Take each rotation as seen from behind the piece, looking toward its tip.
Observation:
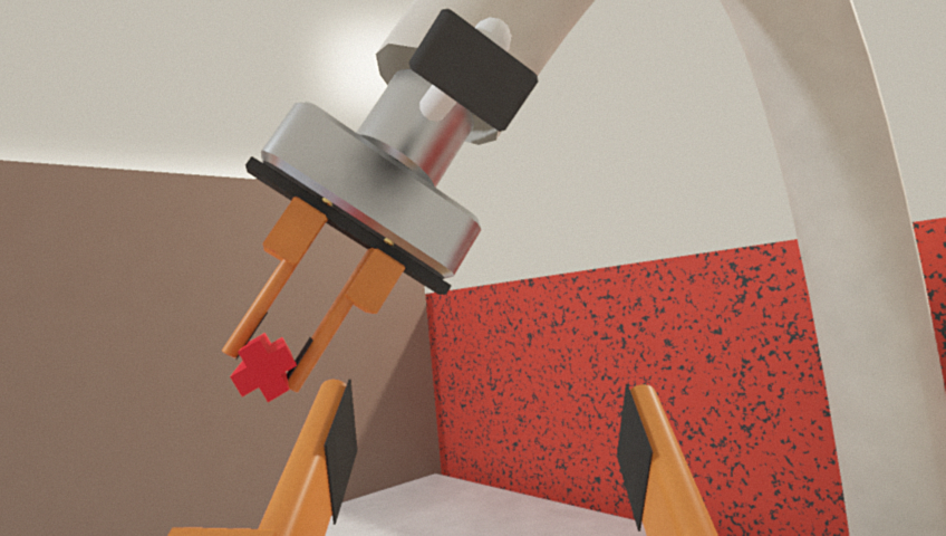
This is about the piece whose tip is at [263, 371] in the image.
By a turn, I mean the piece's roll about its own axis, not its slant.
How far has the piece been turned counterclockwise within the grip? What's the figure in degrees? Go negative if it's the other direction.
29
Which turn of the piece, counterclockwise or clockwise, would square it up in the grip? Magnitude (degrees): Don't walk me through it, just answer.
29 degrees clockwise
